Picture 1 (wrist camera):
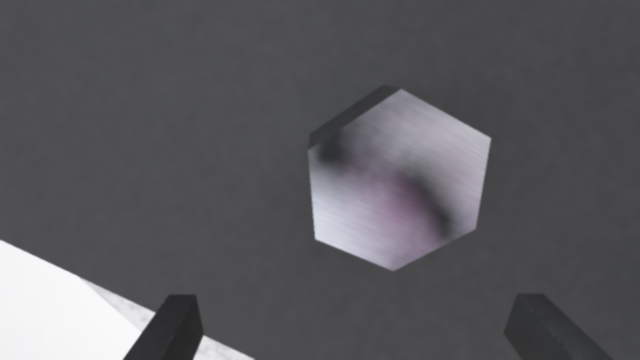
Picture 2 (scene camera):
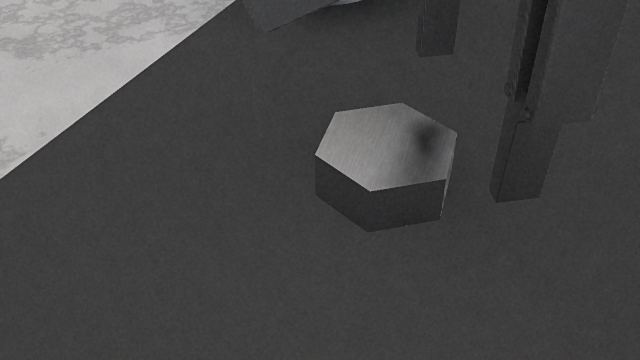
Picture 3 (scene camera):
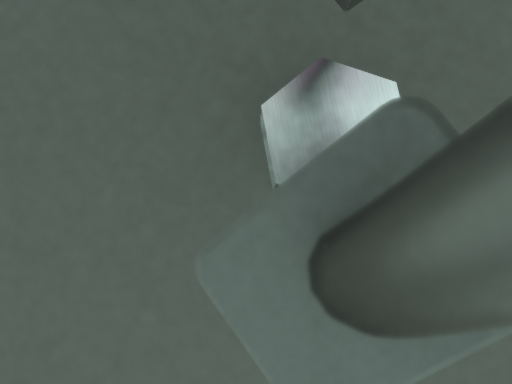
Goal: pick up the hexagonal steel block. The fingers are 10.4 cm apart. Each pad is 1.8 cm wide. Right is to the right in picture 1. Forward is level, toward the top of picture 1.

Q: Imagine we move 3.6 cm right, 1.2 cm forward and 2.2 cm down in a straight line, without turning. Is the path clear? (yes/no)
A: yes
